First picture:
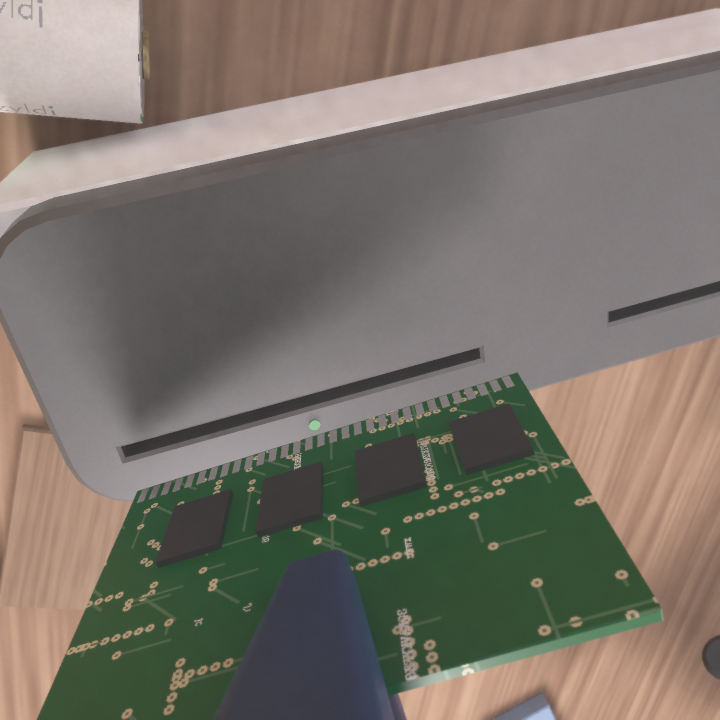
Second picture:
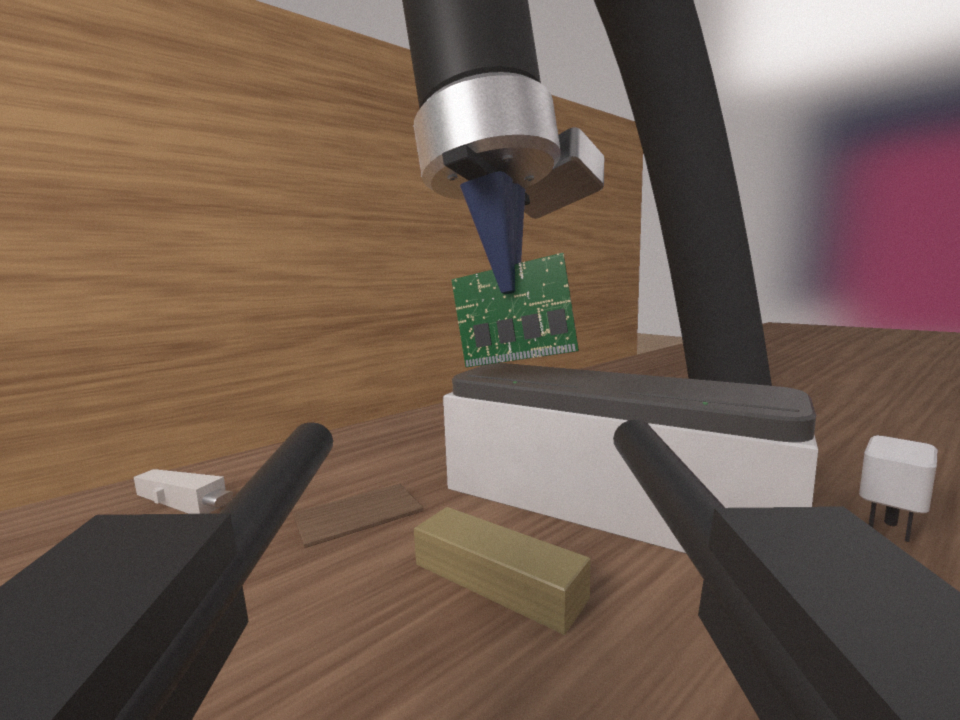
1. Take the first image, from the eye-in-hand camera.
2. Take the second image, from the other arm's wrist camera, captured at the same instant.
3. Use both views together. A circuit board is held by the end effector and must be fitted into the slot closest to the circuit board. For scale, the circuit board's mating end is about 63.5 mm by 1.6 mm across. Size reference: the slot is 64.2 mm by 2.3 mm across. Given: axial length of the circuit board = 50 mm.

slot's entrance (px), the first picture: x=309, y=402
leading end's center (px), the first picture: x=324, y=436
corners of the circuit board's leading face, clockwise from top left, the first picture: x=144, y=488, x=510, y=373, x=512, y=382, x=148, y=495
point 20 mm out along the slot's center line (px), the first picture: x=333, y=467
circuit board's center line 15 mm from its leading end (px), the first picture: x=323, y=491
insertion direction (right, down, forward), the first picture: [-0.25, -0.43, 0.87]
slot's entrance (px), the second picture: x=519, y=380
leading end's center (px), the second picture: x=519, y=359
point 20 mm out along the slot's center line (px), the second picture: x=518, y=343
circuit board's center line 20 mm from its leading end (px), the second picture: x=513, y=322
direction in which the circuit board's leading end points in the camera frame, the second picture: [0.16, 0.99, 0.02]
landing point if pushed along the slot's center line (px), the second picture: x=519, y=381
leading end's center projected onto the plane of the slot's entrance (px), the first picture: x=310, y=401
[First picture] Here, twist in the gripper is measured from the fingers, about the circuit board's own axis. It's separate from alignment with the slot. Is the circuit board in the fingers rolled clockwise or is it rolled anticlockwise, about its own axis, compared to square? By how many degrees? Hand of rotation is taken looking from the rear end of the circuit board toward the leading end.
1 degree clockwise
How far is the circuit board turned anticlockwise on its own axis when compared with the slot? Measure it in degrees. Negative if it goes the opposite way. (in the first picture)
8
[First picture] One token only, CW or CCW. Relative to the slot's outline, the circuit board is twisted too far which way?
CCW
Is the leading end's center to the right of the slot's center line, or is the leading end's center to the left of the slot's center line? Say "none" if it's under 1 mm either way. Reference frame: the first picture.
none
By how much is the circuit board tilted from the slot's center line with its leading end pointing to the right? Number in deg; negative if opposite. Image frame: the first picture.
11
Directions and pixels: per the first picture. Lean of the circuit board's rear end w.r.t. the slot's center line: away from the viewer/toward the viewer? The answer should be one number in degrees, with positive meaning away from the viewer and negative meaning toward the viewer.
-6
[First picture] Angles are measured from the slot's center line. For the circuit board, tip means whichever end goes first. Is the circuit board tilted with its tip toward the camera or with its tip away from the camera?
It's tilted 6° with its tip away from the camera.
